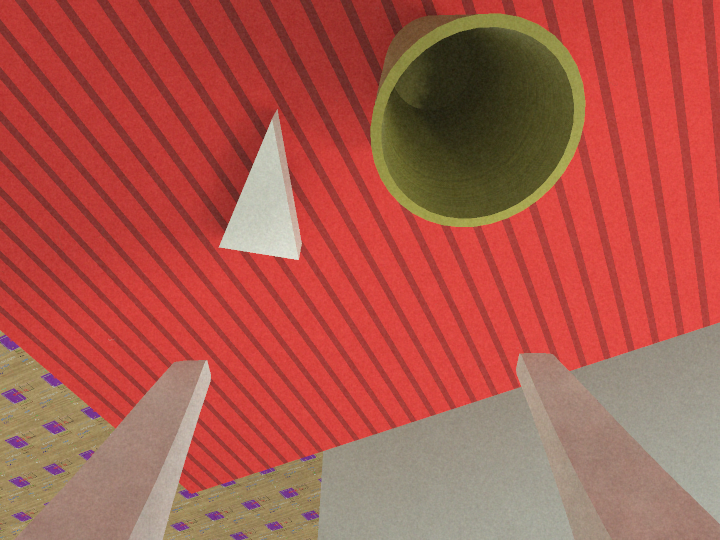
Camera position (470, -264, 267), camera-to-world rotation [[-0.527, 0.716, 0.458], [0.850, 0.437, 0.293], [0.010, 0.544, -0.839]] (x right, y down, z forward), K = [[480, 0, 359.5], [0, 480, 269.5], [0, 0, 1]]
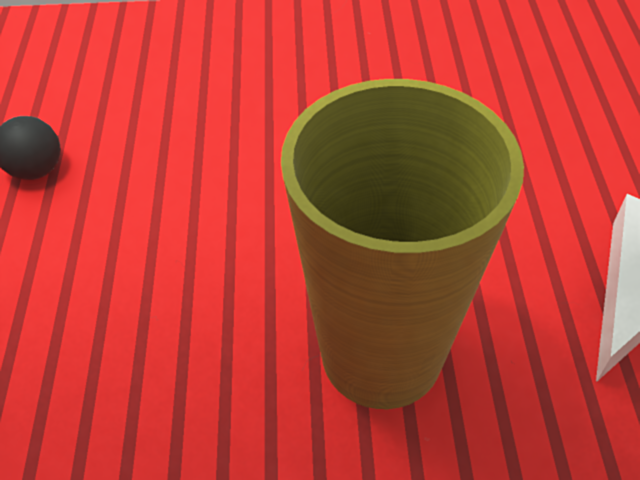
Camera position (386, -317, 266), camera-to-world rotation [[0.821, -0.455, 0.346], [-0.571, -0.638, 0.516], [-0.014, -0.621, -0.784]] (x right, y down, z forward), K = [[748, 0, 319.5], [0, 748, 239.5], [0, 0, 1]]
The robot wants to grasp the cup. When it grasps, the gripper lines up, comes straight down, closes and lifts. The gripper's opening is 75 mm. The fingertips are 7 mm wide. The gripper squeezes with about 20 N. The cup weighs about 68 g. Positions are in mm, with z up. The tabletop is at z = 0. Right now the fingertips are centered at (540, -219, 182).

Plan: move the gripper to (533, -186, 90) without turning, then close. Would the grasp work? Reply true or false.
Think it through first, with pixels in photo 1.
Open fingertips: (345, 229) and (525, 225)
Their height above the table: 90 mm
Way in: clear.
Between the pads: nothing. They close 9 mm to the side of it.
Answer: false

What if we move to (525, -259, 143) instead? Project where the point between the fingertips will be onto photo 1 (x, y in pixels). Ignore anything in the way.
(262, 173)

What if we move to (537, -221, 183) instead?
(361, 358)
